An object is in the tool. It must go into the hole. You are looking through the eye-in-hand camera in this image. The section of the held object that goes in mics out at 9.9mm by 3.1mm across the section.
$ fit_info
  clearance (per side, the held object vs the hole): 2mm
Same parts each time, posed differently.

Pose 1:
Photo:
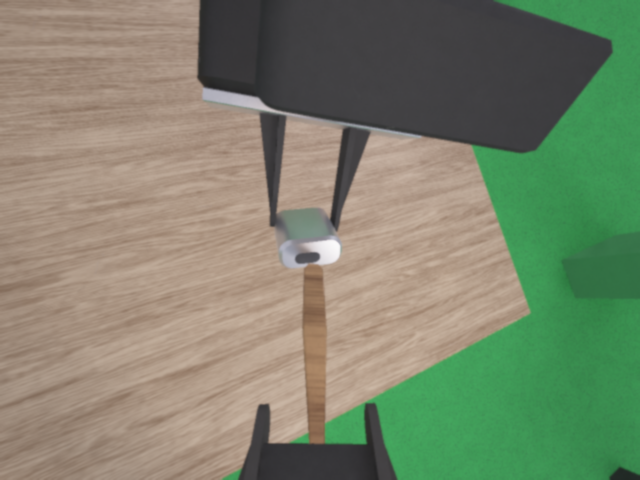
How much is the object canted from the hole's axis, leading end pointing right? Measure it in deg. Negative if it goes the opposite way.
10.1
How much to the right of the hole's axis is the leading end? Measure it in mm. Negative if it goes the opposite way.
2
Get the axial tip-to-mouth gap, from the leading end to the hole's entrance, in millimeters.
4

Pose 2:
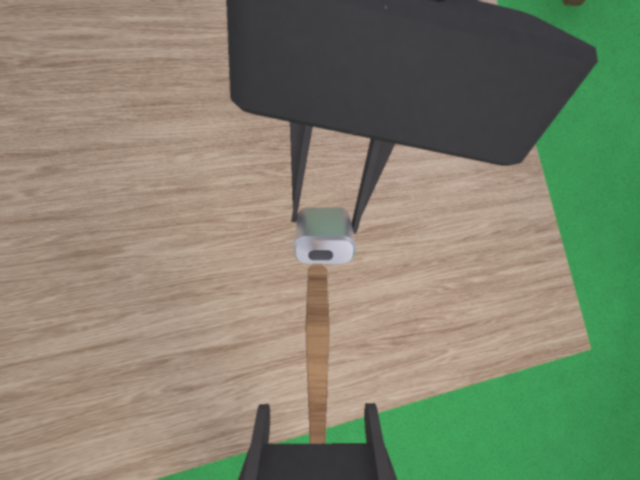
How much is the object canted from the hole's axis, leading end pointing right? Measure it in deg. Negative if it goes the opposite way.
0.2
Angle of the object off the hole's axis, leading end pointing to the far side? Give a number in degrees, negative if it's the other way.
-0.2
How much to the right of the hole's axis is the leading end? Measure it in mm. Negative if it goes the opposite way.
-2
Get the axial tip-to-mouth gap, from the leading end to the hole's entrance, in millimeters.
8

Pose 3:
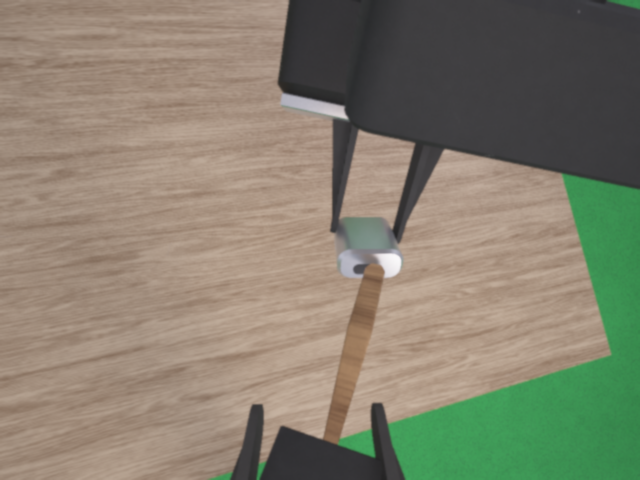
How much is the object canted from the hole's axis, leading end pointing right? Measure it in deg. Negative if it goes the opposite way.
18.1
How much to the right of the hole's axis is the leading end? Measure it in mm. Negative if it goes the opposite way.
5
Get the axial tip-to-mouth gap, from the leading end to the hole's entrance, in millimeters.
1

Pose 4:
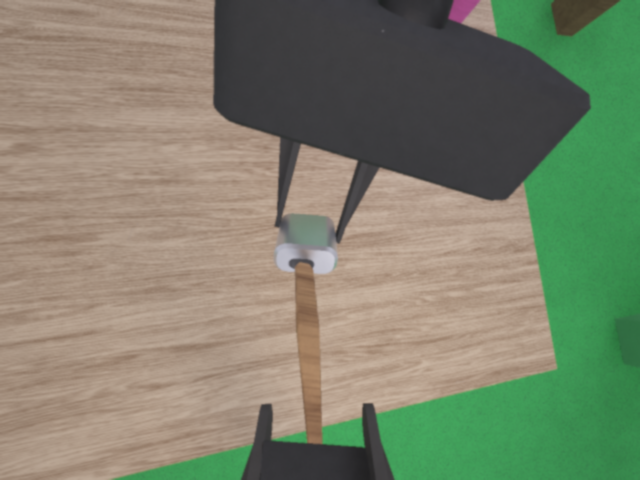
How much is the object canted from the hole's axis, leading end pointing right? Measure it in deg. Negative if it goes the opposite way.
-4.1
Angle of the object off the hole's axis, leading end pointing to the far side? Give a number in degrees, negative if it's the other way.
-0.4
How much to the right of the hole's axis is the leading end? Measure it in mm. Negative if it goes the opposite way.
1
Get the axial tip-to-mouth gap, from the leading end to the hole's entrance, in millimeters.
3

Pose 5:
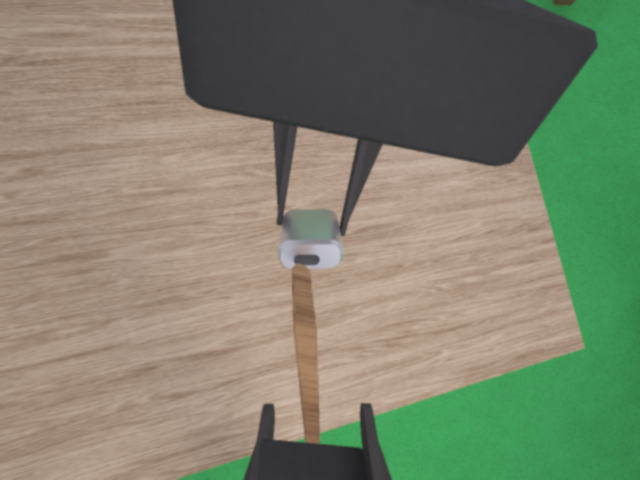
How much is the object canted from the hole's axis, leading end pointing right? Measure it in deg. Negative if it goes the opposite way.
-3.7
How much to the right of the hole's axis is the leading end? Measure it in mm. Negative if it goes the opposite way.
-3
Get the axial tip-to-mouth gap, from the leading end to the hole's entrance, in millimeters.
1

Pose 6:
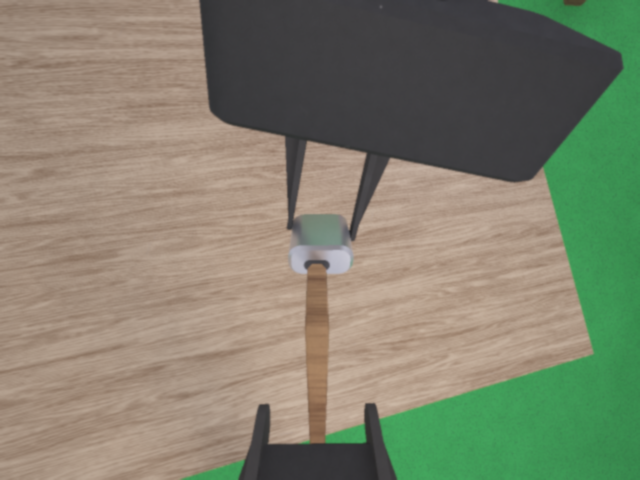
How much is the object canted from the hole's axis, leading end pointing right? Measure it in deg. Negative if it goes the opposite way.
0.0
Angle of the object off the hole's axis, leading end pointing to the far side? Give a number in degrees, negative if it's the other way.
0.0
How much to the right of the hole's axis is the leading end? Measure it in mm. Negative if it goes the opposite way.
0
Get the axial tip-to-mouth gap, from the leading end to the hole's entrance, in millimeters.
0

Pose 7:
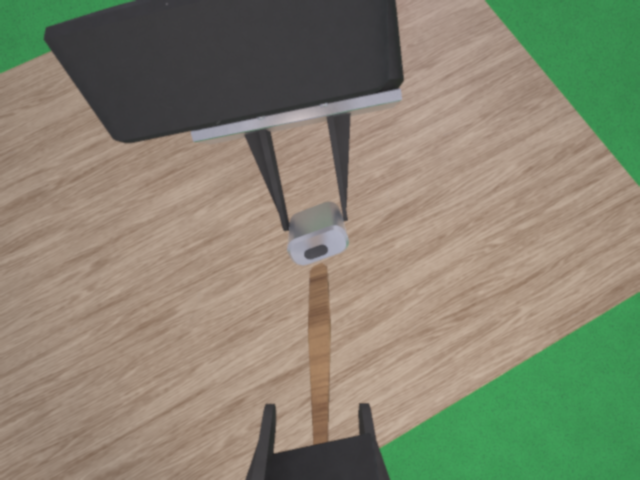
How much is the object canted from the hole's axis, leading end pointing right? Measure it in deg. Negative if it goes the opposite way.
2.2
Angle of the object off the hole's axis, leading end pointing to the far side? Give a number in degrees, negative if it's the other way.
-3.1
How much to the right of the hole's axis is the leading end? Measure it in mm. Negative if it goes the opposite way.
1
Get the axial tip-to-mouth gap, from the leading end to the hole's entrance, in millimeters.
10

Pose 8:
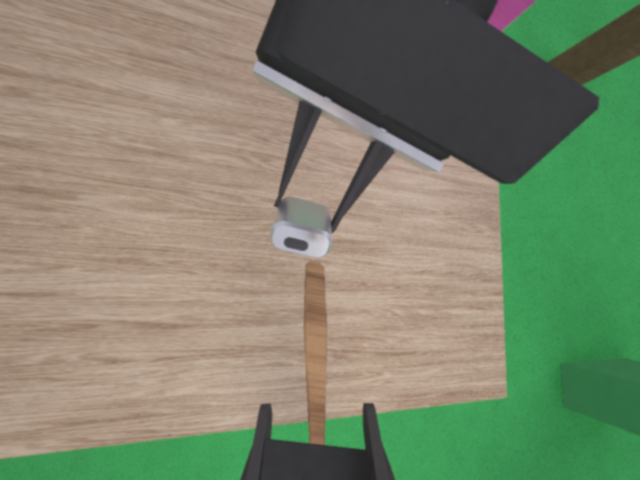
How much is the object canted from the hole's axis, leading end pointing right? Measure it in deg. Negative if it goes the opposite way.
-1.9
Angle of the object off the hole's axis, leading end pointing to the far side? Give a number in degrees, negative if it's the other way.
-3.5
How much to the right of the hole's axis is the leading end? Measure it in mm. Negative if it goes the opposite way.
11
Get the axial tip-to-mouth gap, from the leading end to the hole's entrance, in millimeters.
12
